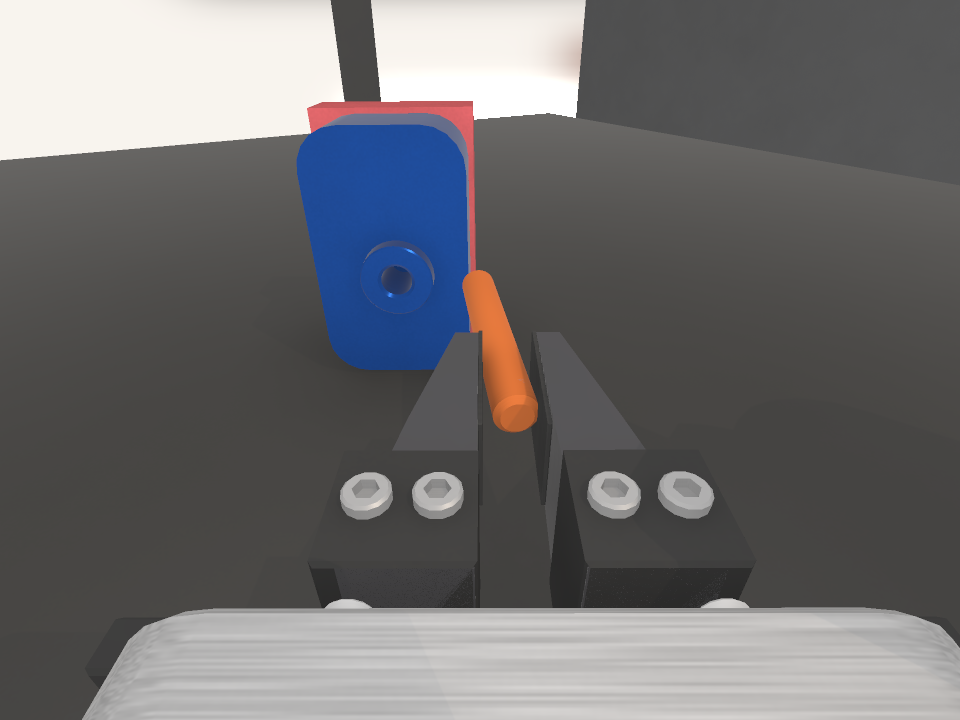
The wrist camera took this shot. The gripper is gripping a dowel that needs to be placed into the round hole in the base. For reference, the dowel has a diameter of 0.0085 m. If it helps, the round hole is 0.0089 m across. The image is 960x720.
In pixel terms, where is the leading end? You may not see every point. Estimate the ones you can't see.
(477, 283)

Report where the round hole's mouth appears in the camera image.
(396, 281)

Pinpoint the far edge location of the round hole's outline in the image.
(394, 295)

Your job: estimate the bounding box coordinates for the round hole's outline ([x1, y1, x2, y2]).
[380, 267, 411, 295]

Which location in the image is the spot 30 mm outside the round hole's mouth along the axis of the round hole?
(378, 333)

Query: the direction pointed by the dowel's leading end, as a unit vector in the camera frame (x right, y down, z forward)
[-0.13, -0.53, 0.84]

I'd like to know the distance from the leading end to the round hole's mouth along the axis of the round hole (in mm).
7

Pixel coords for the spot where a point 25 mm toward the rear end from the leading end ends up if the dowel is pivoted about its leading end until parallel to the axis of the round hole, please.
(476, 327)

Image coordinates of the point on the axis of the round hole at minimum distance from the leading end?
(392, 292)

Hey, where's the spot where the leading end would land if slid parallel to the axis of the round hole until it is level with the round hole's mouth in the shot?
(477, 272)

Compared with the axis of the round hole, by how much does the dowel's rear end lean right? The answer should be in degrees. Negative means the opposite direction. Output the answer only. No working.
7

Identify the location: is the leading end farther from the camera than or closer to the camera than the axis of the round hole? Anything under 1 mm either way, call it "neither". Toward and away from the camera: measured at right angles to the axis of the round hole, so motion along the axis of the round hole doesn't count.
Closer
